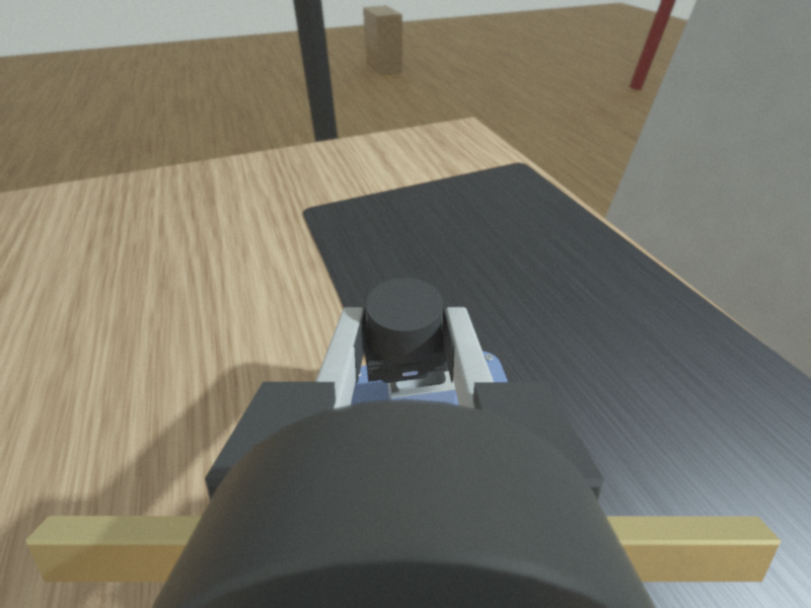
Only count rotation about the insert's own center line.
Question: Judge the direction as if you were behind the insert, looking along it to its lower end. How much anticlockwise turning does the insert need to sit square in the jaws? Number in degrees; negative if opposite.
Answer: -9

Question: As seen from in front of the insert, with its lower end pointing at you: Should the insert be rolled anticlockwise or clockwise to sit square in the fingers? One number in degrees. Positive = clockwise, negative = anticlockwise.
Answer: -9

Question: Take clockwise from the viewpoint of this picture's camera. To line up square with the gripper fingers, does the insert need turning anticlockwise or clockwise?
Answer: clockwise

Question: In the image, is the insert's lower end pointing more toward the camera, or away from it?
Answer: away

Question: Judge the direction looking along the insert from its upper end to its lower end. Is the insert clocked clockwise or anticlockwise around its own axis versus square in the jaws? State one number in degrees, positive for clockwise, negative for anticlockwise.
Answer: -9
